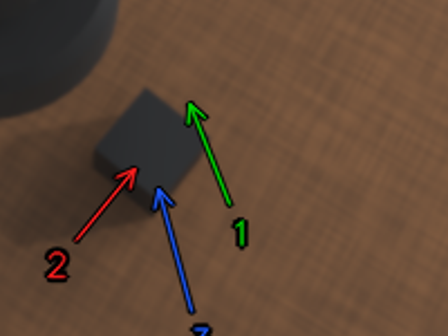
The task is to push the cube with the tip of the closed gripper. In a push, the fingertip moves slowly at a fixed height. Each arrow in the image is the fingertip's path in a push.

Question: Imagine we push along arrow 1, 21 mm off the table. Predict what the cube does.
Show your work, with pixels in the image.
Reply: The push goes from (229, 204) to (190, 104).
In the image, it goes mostly up.
The center of mass is at (149, 153). Projected to the push's height, it's at (150, 149).
The push's line passes right of the center of mass.
Pushing up, right of the center of mass, turns it counterclockwise.
Answer: It slides, and turns counterclockwise by about 45° (seen from above).
